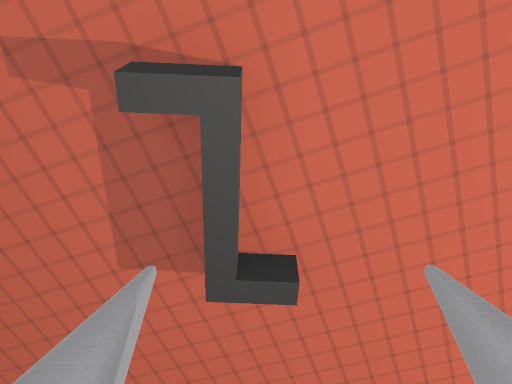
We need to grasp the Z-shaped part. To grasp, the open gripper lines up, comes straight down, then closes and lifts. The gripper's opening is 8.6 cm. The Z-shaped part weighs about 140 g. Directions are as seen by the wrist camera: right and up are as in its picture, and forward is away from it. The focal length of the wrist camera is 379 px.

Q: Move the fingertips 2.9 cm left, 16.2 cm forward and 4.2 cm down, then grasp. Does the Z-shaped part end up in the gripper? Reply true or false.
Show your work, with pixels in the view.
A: Open fingertips: (174, 280) and (288, 280)
Their height above the table: 1.3 cm
Way in: a finger hits the Z-shaped part at (291, 298).
Answer: false
